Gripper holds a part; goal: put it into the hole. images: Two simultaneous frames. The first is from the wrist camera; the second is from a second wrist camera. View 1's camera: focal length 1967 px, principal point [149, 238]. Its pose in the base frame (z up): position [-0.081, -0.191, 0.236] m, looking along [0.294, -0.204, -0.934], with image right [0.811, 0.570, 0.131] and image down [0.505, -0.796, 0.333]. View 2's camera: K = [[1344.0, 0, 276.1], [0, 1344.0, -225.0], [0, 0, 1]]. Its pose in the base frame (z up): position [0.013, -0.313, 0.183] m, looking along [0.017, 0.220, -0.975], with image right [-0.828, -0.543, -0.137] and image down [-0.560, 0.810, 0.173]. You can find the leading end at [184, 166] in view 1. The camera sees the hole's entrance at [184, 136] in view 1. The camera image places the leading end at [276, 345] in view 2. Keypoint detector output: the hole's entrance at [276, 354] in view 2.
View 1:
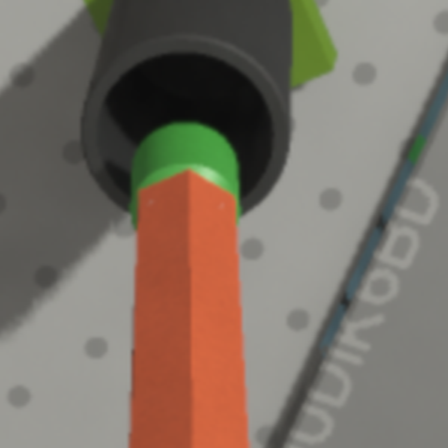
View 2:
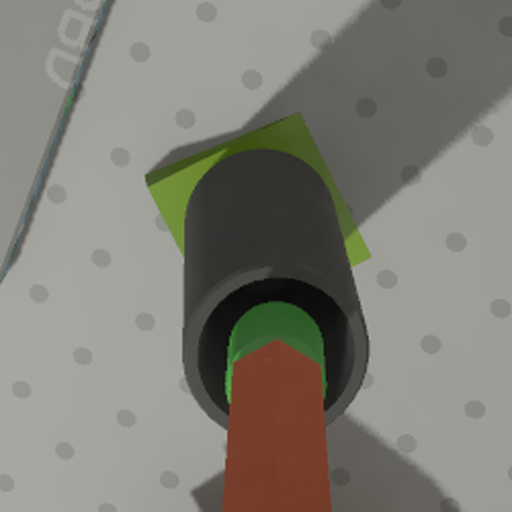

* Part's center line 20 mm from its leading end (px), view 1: [185, 262]
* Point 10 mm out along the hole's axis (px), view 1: [179, 173]
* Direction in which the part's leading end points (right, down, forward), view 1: [0.01, -0.49, 0.87]
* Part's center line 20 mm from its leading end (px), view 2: [276, 429]
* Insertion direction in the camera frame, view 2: [-0.06, -0.08, 1.00]
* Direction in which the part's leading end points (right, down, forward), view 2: [0.00, 0.00, 1.00]
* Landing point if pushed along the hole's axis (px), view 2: [274, 334]
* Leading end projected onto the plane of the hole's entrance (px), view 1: [186, 156]
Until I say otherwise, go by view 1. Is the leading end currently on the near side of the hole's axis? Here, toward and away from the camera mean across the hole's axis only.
No
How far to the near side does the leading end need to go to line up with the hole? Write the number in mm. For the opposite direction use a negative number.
2.3
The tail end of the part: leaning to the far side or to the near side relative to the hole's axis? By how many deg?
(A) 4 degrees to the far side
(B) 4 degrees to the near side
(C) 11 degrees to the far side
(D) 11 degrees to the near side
A
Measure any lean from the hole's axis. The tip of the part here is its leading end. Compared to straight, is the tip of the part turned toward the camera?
Yes
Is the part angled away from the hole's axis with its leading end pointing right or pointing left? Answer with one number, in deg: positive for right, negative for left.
-4
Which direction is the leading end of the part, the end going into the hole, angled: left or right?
left
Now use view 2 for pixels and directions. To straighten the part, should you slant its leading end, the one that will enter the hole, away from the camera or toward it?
toward
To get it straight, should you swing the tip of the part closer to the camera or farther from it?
closer
